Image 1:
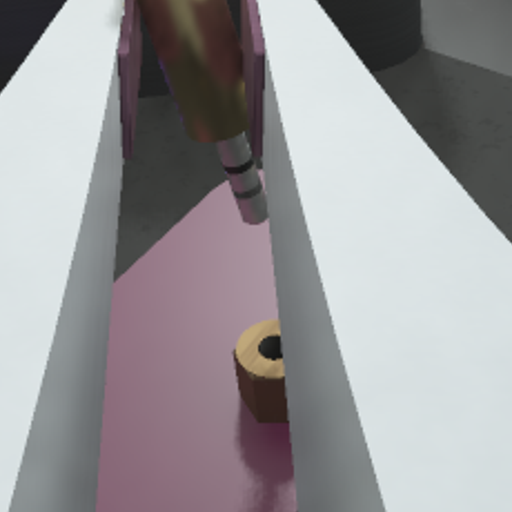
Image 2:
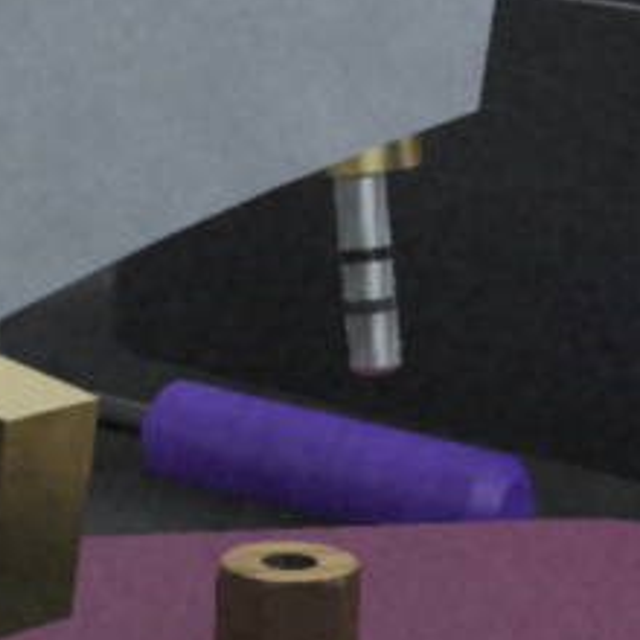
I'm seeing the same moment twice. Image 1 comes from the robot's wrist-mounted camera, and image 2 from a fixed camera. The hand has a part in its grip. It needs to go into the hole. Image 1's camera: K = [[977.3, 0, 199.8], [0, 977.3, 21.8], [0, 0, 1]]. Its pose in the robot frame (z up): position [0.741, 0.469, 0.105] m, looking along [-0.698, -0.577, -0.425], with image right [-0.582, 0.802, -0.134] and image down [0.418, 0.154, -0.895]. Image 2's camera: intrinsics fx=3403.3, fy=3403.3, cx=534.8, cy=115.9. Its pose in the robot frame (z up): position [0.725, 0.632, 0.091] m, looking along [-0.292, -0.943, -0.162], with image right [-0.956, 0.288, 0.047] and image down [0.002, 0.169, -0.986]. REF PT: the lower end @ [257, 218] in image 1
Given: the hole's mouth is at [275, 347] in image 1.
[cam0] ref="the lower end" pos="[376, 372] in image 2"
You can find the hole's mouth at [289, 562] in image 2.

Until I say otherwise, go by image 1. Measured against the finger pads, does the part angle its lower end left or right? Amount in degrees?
Right, 17 degrees
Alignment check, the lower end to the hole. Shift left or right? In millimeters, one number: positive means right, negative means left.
0.1
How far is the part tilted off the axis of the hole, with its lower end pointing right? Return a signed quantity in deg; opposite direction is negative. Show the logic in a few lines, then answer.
Lower end at [257, 218]
20 mm back along its center line: [207, 73]
If it were straight, that would be at [237, 67]
The difference has a component of 31.0 px left
At about 9.27 px/mm, that's 31.0 / 9.27 = 3.3 mm
Its tail end leans asin(3.3 / 20) = 9° that way, so its lower end points right
=> 9
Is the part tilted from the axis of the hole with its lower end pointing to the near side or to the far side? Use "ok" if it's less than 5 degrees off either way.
ok
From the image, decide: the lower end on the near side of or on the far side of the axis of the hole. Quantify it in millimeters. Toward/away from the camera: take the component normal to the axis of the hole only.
Far side, 8.7 mm
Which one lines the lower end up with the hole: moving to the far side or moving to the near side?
Near side
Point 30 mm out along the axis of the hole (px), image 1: [245, 121]
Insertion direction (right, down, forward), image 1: [0.13, 0.90, 0.42]
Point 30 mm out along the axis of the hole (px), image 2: [306, 120]
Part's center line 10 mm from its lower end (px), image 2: [363, 227]
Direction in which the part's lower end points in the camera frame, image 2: [0.09, 0.99, 0.06]
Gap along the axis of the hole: 11.6 mm
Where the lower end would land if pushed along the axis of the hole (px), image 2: [369, 535]
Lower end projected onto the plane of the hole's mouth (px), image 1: [268, 295]
